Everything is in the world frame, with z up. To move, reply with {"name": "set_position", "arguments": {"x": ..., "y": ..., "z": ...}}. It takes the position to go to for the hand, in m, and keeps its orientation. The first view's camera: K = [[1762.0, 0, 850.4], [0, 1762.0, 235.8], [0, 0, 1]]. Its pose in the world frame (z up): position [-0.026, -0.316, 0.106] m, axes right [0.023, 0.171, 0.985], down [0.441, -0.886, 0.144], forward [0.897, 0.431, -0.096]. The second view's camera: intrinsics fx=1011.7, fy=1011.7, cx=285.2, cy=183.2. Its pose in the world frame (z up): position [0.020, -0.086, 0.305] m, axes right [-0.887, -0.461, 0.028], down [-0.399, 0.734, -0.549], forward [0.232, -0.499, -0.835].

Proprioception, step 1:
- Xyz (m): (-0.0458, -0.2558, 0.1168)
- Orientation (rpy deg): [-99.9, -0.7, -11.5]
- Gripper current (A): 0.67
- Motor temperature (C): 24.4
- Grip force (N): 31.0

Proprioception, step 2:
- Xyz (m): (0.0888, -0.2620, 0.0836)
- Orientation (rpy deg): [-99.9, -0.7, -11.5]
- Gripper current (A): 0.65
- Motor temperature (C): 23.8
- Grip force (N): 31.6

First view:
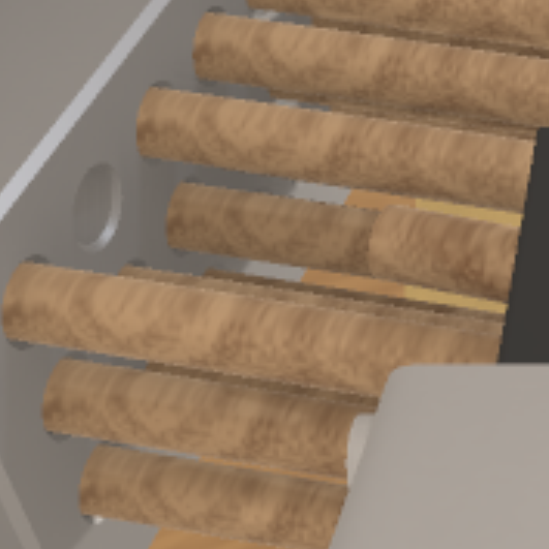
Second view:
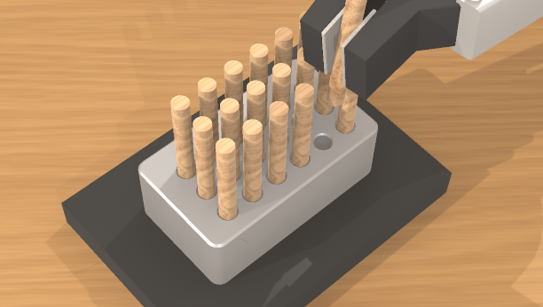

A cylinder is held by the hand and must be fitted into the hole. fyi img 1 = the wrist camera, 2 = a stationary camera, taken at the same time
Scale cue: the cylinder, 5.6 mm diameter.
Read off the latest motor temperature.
23.8 C
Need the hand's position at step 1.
(-0.0458, -0.2558, 0.1168)
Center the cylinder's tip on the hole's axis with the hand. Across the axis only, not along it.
{"name": "set_position", "arguments": {"x": 0.0913, "y": -0.2617, "z": 0.0836}}
